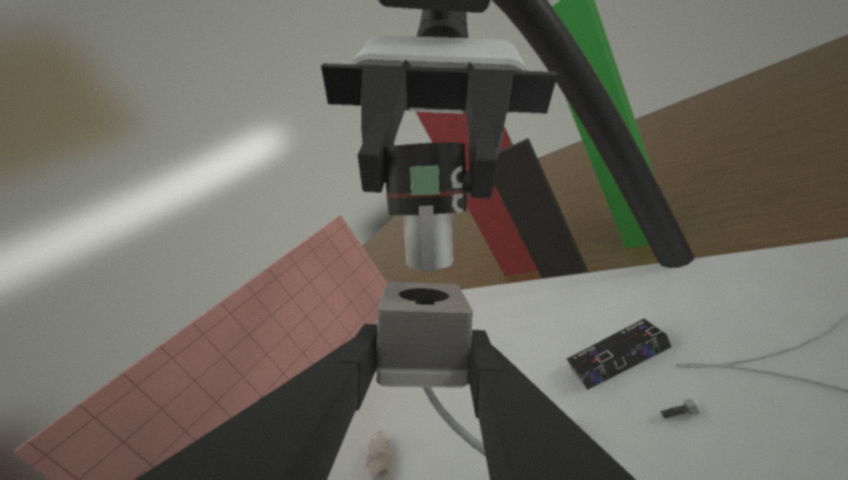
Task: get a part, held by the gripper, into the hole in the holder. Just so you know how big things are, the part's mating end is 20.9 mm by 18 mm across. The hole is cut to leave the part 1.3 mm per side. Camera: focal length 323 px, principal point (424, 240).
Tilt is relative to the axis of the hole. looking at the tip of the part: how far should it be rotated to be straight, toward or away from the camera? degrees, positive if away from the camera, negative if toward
-4°
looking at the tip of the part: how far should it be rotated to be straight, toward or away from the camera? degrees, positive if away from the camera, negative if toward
-4°
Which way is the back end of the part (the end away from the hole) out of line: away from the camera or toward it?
Toward it
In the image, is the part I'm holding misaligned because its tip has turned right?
Yes
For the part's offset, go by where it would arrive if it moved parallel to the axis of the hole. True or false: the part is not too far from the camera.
True
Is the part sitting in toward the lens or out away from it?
in
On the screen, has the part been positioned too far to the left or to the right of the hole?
It has been positioned too far to the right.
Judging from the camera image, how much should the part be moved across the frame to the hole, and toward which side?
1.7 mm toward the left
